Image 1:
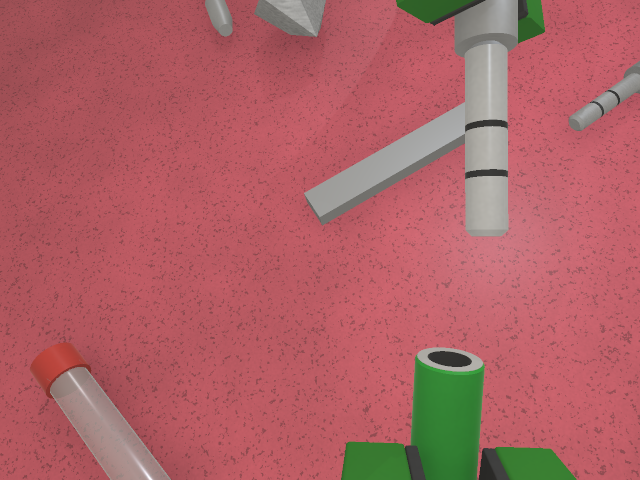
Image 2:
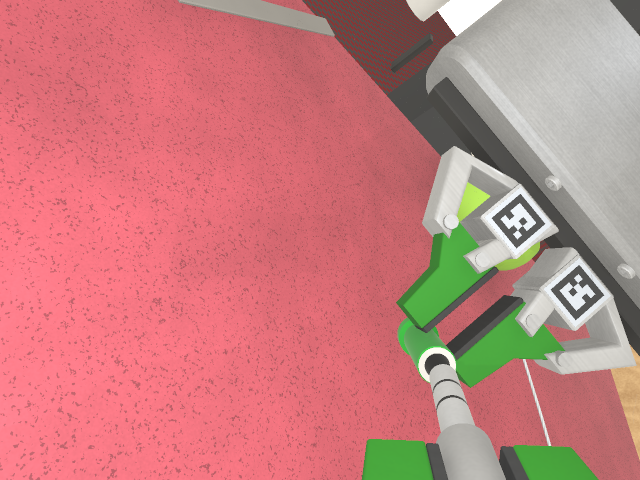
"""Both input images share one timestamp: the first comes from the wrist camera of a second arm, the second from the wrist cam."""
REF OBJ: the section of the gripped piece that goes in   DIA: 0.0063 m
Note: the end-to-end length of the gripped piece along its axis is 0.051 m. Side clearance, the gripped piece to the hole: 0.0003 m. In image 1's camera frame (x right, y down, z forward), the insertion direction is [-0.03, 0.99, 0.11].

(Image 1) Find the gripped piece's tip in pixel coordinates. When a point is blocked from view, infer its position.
[486, 236]

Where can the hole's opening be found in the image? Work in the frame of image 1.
[449, 358]

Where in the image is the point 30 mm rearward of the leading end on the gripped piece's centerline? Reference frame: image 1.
[485, 46]

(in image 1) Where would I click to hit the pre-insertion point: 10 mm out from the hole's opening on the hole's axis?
[453, 298]

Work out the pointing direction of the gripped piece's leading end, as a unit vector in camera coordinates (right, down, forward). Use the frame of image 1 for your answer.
[0.00, 1.00, -0.02]

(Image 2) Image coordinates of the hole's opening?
[437, 365]

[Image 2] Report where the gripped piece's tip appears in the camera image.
[442, 375]

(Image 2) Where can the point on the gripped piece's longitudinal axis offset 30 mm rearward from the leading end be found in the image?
[463, 449]

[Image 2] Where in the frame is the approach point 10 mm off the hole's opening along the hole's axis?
[444, 377]

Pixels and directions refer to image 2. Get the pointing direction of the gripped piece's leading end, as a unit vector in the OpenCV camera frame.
[0.14, -0.12, 0.98]

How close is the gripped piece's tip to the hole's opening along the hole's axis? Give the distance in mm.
20.2 mm

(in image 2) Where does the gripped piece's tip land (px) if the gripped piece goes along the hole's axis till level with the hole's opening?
[427, 352]

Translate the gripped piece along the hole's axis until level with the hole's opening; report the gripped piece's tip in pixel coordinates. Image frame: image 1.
[477, 360]

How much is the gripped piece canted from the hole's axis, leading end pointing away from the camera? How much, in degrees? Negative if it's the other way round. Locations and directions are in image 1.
-7

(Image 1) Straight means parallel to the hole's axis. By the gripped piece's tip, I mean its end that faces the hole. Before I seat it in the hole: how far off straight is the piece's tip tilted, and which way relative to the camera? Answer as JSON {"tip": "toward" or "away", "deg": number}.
{"tip": "toward", "deg": 7}

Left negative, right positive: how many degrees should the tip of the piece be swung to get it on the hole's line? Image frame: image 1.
-4°
